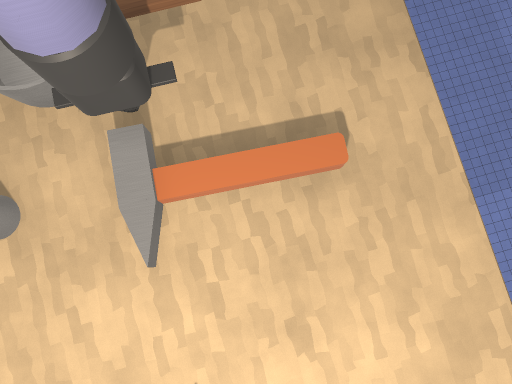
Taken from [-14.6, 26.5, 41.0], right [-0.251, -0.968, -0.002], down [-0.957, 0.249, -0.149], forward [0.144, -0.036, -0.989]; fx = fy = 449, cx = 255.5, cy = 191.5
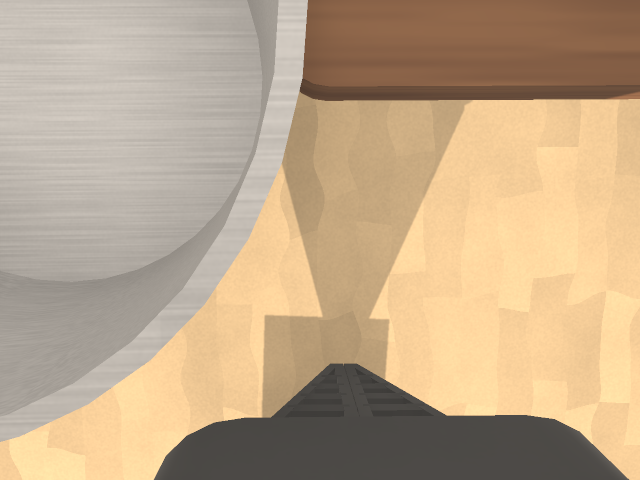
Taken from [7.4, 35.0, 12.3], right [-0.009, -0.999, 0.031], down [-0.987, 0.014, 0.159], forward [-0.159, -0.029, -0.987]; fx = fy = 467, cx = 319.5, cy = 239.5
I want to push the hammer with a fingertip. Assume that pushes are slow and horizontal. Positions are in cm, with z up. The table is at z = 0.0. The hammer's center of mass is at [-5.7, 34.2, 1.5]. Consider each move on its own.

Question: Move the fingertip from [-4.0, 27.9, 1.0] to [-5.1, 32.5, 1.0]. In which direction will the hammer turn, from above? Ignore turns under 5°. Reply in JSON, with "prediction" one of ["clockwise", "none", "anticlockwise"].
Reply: {"prediction": "clockwise"}

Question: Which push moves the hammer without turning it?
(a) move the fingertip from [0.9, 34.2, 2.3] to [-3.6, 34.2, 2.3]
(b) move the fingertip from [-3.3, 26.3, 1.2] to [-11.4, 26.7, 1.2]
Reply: (a)

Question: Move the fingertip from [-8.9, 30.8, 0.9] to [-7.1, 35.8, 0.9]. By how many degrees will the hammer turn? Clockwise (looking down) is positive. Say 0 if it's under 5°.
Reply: 18

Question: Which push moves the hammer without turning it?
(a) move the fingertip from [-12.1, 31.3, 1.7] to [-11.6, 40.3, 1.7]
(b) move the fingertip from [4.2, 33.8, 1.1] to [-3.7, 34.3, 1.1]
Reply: (b)

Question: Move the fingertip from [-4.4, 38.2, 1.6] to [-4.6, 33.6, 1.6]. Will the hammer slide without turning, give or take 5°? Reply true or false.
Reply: false
